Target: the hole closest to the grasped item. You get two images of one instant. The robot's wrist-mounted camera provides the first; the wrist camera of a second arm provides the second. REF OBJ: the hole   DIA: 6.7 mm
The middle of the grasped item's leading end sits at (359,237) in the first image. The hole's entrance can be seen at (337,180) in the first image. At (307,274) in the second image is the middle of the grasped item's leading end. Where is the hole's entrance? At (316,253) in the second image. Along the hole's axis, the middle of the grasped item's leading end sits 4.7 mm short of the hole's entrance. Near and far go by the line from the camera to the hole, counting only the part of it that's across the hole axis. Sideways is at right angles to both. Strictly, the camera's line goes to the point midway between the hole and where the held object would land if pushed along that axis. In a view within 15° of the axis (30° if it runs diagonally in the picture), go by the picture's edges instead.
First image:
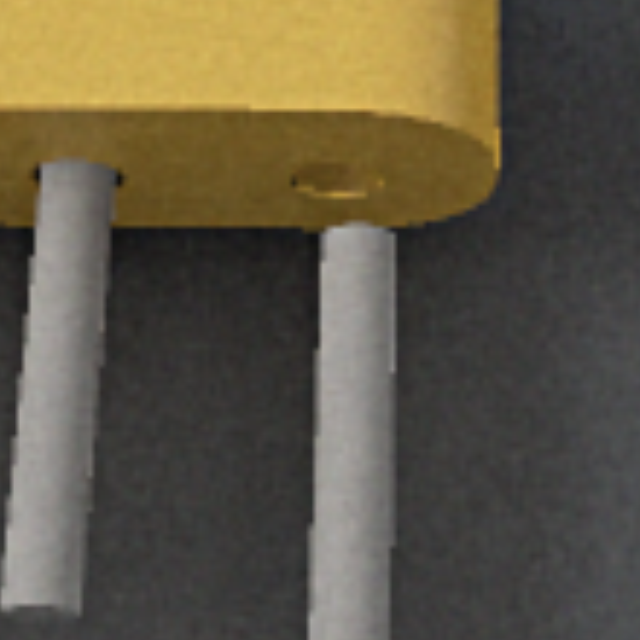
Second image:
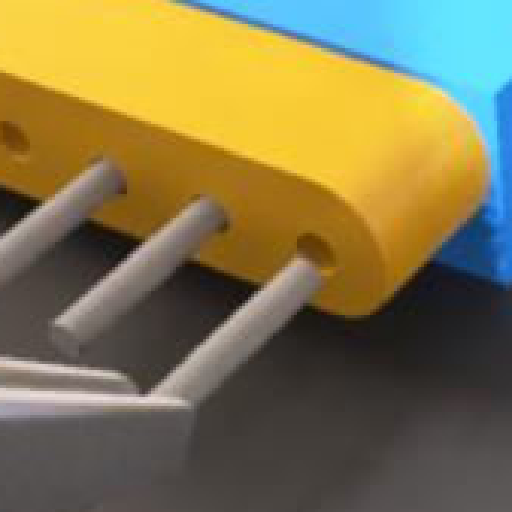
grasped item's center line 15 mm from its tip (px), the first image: (354,433)
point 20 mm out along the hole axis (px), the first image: (329,437)
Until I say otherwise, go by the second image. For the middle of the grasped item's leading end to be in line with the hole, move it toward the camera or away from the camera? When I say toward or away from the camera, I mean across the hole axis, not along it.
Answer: away
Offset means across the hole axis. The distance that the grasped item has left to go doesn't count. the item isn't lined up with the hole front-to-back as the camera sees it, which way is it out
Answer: forward, toward the camera
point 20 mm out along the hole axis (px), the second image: (231,333)
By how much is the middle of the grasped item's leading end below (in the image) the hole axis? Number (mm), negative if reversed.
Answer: 1.3
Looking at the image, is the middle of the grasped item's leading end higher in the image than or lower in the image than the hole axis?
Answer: lower
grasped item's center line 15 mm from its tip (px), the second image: (242,335)
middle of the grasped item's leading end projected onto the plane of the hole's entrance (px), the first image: (360,179)
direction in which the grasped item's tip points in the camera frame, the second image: [0.53, -0.57, 0.62]
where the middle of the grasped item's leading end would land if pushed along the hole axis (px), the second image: (326,256)
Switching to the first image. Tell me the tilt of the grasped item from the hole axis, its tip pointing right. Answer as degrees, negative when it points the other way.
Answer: 0
